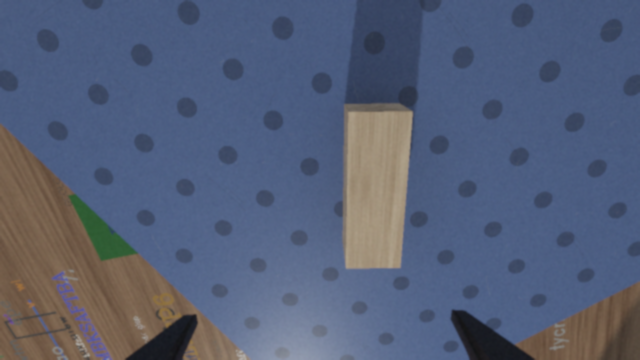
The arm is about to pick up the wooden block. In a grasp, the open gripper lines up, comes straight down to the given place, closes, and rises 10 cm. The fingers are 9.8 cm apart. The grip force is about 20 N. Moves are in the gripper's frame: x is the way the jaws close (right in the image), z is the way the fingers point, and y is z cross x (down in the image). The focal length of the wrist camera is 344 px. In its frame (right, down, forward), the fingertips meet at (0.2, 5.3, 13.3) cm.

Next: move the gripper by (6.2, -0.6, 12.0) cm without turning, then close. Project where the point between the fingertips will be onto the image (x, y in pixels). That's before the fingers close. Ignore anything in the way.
(409, 187)

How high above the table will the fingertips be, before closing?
2.0 cm

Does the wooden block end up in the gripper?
Yes.

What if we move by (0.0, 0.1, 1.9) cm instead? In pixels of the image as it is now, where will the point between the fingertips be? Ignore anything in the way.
(323, 287)

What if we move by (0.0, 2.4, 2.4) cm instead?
(324, 321)
